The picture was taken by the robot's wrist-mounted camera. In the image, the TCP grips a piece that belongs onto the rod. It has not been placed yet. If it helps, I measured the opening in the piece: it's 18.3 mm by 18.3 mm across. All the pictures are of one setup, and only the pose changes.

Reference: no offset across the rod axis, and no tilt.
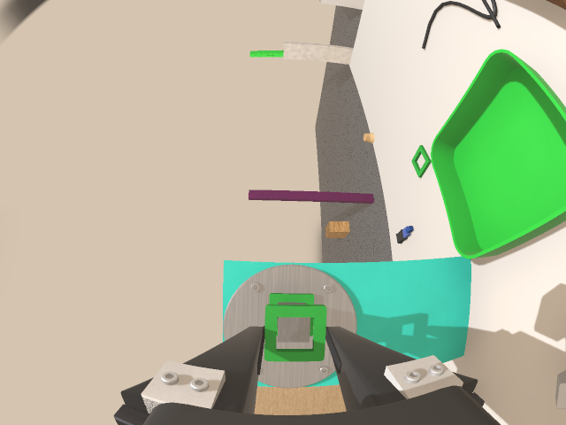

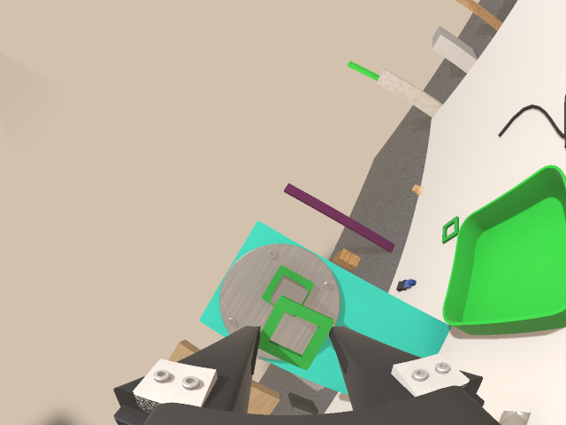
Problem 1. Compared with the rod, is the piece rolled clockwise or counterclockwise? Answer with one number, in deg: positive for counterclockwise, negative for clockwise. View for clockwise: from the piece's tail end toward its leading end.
3
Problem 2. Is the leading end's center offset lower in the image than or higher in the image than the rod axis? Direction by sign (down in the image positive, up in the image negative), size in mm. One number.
14.3
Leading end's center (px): [294, 332]
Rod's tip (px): [289, 297]
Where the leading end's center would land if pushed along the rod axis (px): [291, 319]

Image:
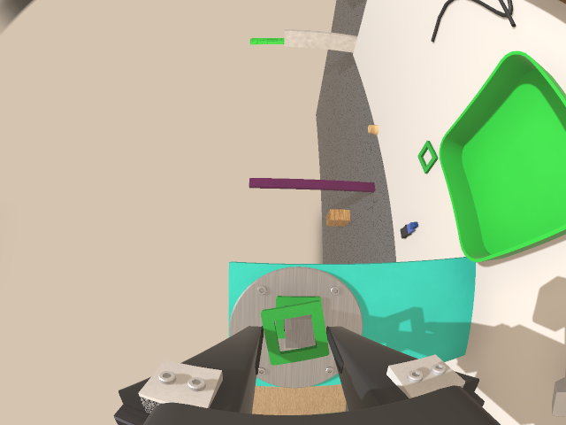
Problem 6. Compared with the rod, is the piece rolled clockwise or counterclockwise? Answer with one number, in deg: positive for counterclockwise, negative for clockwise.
11
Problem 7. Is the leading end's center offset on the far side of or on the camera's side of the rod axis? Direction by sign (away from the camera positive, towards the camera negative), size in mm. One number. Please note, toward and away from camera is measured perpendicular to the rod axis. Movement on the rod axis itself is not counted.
-4.7
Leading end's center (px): [295, 332]
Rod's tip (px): [302, 333]
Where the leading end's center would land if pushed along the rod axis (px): [294, 327]

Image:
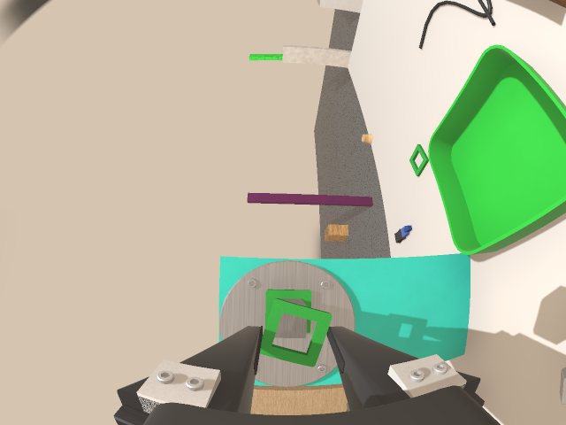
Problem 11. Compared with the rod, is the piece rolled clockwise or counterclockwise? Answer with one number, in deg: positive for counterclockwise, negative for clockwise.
-16
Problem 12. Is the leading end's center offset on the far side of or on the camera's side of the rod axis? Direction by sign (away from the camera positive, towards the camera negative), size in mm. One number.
3.8
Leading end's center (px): [294, 332]
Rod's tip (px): [290, 322]
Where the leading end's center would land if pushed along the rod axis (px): [293, 329]

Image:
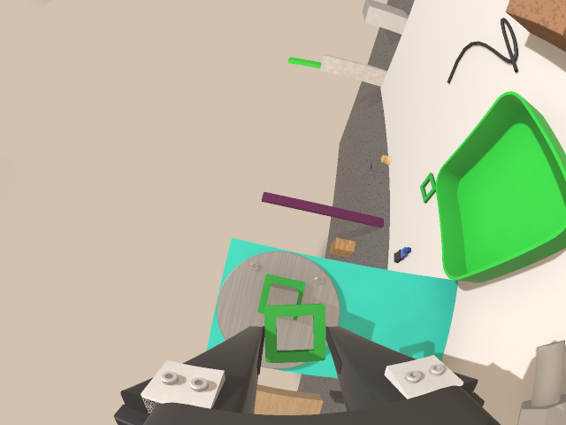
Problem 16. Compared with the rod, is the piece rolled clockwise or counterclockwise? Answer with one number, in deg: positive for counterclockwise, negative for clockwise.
13
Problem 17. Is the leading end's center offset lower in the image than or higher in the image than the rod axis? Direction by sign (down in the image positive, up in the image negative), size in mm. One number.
11.8
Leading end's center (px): [295, 332]
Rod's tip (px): [281, 303]
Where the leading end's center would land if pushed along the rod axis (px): [292, 322]
